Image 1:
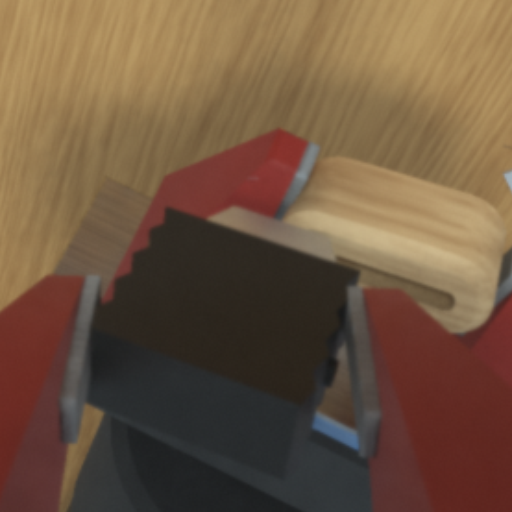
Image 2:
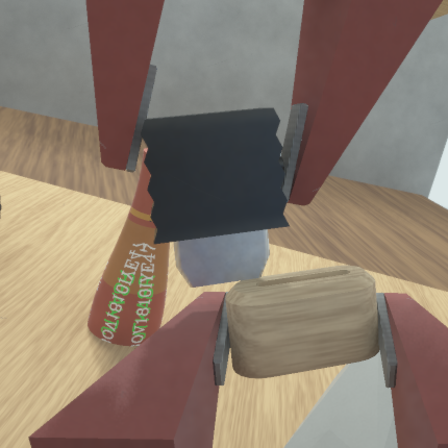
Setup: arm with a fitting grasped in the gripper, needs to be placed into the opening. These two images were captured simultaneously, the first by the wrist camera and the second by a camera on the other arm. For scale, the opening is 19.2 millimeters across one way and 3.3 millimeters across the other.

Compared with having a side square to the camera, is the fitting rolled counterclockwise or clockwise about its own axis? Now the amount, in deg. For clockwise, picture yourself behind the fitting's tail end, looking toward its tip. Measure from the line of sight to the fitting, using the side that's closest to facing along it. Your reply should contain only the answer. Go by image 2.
4° counterclockwise
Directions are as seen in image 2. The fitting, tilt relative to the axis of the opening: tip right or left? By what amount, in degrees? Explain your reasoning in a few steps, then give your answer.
Tip at x=225, y=281
30 mm back along its center line: x=210, y=132
If it were straight, that would be at x=210, y=132
The difference has a component of 0.4 px left
At about 5.16 px/mm, that's 0.4 / 5.16 = 0.1 mm
Its tail end leans asin(0.1 / 30) = 0° that way
=> 0°
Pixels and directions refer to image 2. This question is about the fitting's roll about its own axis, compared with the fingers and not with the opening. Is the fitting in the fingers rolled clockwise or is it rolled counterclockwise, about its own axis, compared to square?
clockwise
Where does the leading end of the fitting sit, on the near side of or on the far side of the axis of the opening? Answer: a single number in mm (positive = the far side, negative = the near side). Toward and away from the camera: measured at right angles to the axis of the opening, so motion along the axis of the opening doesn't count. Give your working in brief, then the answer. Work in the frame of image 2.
Image 2: tip at x=225, y=281, opening at x=303, y=277
Image 1: tip at x=278, y=227, opening at x=383, y=280
Let g be the gap along the axis, d the offset away from image 2's camera, and s the offset to the right in image 2
s ≈ -15.5 mm
In image 2 it looks 0.6 mm out along the axis: 0.95 g + 0.3 d + 0.02 s = 0.6
In image 1 it looks -1.7 mm out along the axis: 0.64 g - 0.77 d + 0.06 s = -1.7
Solving: g = 0.5 mm, d = 1.4 mm
=> 1.4
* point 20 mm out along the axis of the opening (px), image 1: x=348, y=385
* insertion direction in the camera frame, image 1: [0.36, -0.42, 0.83]
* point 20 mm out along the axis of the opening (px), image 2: x=295, y=178
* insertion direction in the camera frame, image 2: [0.09, 0.99, 0.12]
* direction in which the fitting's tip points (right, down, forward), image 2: [0.09, 0.99, 0.12]
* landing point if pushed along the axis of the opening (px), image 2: x=226, y=283
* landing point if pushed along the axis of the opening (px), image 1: x=280, y=225
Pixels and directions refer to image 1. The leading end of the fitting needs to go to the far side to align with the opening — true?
yes
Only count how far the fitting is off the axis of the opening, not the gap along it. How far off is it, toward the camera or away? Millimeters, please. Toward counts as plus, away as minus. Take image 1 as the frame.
+1.4 mm
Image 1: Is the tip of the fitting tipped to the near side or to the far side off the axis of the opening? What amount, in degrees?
0°
